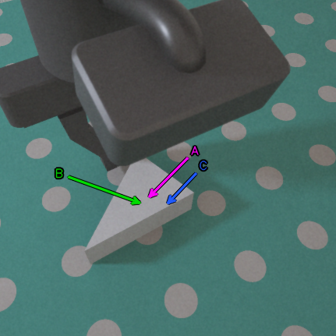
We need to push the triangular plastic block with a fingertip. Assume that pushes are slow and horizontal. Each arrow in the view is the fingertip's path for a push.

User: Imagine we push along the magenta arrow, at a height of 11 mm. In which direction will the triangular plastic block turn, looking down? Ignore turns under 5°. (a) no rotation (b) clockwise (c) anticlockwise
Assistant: a
